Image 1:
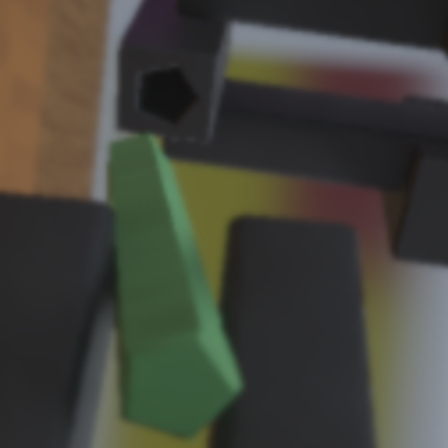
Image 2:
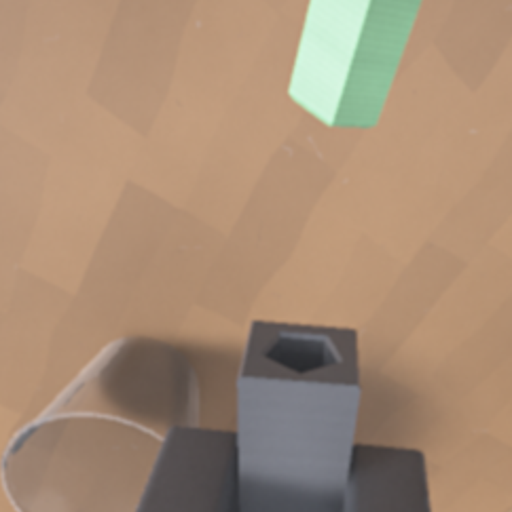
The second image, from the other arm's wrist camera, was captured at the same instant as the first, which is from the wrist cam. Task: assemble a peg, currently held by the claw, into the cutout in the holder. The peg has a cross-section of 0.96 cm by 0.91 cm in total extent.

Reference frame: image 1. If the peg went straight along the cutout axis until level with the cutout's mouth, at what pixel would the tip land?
(164, 87)
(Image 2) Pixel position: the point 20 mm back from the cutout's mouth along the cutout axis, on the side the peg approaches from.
(312, 199)
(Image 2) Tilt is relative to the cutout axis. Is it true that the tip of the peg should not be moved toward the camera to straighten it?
No
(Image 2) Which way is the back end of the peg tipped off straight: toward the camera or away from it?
The back end is tipped toward the camera.
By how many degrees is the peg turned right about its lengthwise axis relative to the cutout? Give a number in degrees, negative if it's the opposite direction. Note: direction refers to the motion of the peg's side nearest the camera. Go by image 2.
0
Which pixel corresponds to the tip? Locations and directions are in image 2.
(332, 109)
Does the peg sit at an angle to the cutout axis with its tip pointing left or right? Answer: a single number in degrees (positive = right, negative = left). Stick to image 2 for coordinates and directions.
-13
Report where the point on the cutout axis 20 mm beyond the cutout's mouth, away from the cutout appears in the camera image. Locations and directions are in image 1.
(146, 145)
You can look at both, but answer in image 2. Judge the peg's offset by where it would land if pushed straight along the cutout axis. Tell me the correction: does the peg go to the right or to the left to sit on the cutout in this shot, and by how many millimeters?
To the left, 1 millimeter
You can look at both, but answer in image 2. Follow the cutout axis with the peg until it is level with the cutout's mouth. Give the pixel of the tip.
(312, 350)
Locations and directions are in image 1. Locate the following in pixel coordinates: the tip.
(136, 163)
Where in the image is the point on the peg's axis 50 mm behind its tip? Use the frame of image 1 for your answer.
(158, 288)
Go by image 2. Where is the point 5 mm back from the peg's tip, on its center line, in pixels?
(348, 56)
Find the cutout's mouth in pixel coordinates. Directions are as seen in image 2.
(302, 350)
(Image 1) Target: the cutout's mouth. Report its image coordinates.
(164, 95)
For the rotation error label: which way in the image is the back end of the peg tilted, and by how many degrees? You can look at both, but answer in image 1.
Right, 7°
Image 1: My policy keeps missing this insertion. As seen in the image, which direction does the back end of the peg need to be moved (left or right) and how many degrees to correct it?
Left, 7 degrees
